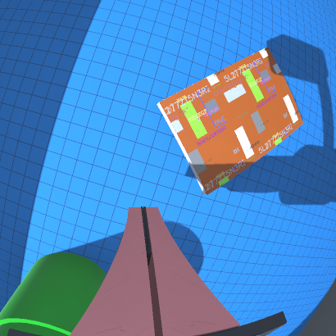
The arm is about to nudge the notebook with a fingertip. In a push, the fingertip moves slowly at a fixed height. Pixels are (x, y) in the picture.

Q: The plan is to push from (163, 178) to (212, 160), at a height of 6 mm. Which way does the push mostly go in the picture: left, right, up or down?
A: right

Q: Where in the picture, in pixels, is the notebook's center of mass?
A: (242, 113)

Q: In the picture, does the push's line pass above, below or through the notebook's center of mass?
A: Below it

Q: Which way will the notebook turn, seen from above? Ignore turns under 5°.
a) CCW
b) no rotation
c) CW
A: a
